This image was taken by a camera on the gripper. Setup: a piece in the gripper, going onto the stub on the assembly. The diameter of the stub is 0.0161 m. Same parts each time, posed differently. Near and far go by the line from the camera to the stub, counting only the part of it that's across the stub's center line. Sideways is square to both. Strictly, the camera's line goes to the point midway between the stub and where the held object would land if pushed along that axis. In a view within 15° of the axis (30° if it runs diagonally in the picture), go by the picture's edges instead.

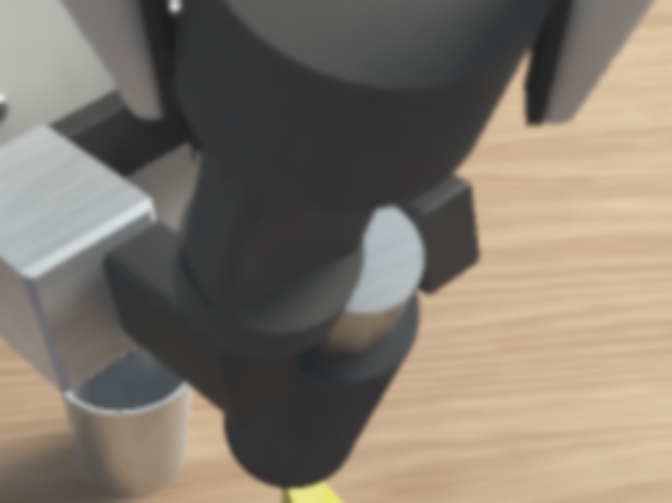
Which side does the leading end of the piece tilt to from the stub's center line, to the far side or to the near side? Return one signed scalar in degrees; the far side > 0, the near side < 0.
-3

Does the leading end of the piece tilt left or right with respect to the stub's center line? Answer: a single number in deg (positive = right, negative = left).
-2

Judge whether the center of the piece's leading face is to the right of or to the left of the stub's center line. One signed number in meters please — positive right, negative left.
-0.011
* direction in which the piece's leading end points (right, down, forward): [-0.19, 0.48, 0.86]

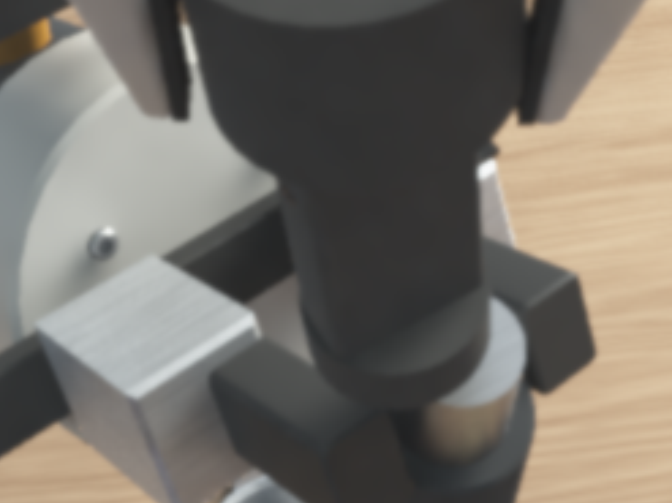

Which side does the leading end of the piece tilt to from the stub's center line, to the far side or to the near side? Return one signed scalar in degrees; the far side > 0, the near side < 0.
-4

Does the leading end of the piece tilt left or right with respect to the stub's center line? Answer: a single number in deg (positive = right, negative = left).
6

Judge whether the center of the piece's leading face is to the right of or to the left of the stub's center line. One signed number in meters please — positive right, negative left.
-0.008
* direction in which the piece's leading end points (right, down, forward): [0.09, 0.62, 0.78]

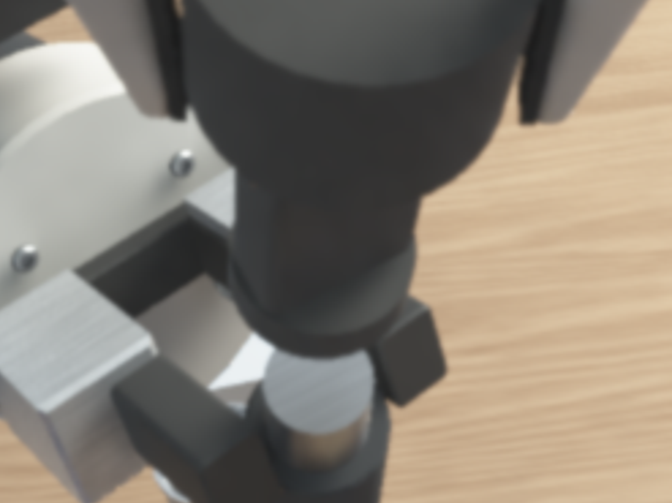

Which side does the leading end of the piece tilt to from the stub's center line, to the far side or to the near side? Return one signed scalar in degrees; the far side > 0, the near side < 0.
0

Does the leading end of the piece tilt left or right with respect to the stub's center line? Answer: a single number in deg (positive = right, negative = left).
-3

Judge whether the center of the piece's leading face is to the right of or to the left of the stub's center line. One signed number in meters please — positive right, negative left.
0.000
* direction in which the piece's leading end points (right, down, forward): [-0.07, 0.49, 0.87]

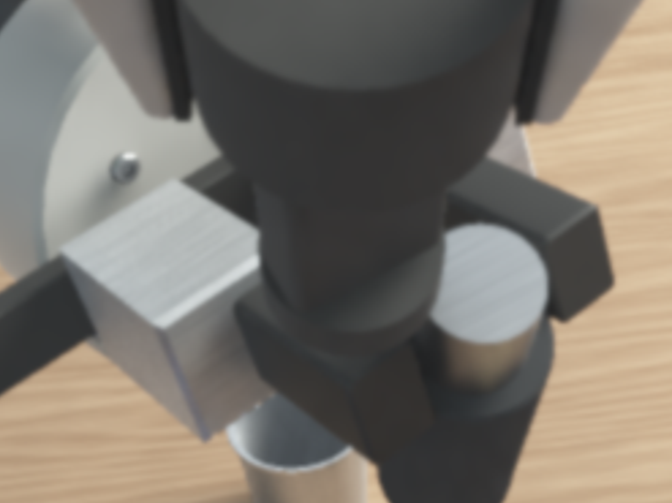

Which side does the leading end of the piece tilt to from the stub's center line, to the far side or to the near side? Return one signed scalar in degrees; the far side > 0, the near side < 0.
0

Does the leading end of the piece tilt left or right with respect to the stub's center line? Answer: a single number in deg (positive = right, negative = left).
0

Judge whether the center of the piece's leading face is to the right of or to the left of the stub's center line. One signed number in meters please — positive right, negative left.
-0.016
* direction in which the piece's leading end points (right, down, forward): [-0.01, 0.48, 0.88]

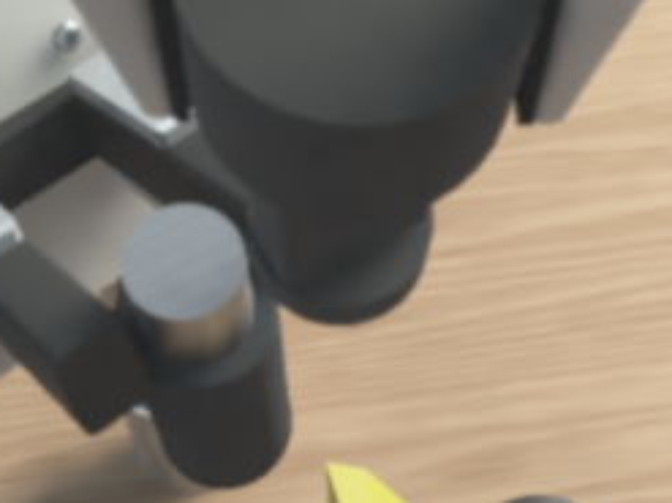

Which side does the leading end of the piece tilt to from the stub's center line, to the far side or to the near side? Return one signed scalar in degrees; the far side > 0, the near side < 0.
3

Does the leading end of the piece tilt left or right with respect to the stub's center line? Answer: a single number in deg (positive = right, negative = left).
-1

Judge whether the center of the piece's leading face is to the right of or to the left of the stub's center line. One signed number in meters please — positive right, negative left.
0.020
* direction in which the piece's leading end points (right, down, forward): [-0.03, 0.39, 0.92]

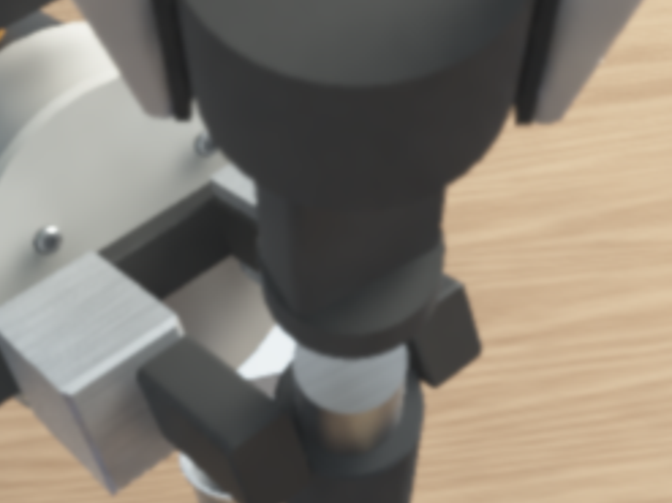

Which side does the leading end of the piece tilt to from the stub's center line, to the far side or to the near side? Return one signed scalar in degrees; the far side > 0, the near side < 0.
0

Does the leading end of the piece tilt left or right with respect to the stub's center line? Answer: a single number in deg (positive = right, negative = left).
0

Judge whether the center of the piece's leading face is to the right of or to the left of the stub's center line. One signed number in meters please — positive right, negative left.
0.000
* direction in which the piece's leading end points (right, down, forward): [-0.01, 0.49, 0.87]

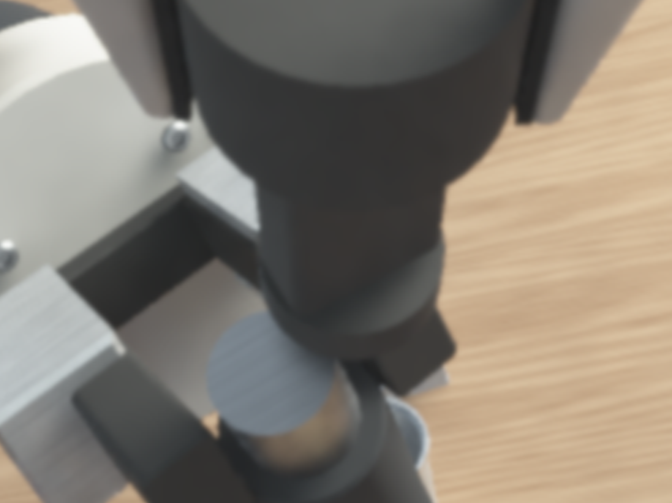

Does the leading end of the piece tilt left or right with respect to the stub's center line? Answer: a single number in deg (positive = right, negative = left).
-9

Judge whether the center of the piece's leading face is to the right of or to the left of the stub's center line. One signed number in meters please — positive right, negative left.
0.014
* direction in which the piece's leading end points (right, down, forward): [-0.01, 0.49, 0.87]

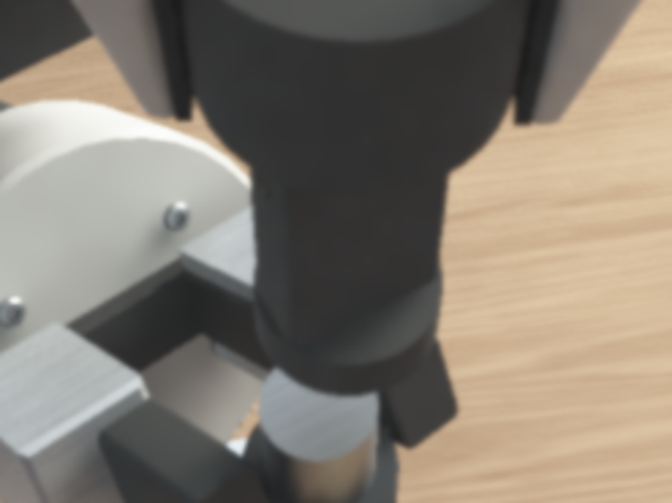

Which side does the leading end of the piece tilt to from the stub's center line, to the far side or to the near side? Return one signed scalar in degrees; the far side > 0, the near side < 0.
0

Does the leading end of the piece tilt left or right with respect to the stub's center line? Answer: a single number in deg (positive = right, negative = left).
0

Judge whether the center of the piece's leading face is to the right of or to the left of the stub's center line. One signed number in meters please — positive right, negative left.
0.004
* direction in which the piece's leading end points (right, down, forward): [-0.01, 0.59, 0.81]
